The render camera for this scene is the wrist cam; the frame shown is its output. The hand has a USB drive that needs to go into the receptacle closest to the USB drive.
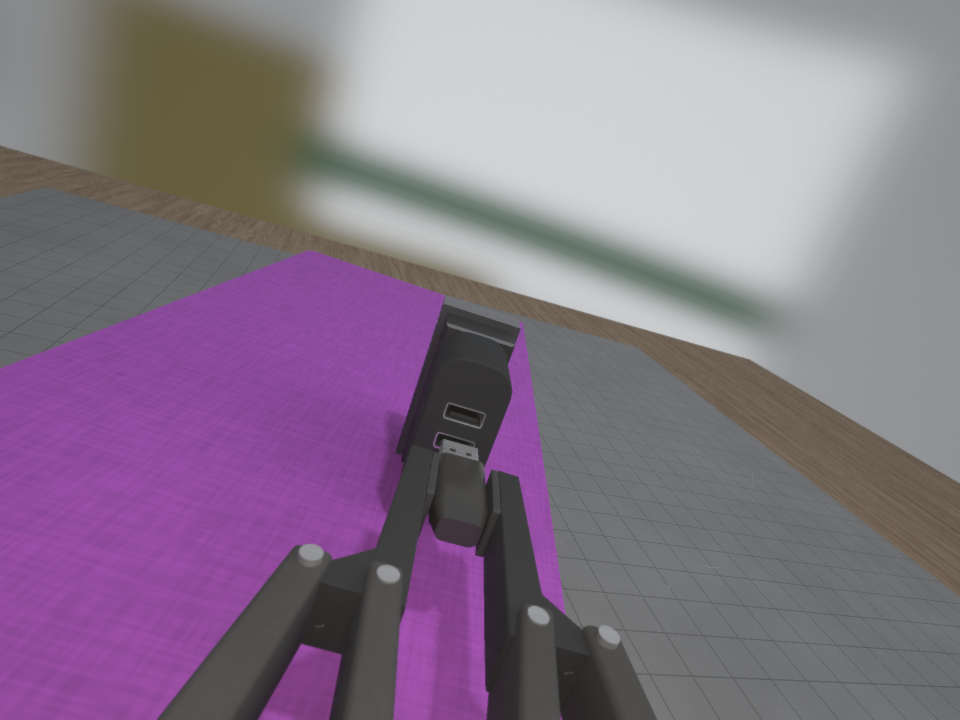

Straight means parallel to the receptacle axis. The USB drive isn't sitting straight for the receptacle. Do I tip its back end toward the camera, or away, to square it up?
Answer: Toward

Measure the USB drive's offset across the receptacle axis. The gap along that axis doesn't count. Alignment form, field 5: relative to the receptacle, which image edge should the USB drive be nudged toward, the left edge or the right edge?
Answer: Left edge

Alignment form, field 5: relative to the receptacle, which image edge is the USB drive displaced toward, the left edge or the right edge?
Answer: Right edge

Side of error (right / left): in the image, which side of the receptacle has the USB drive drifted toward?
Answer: Right
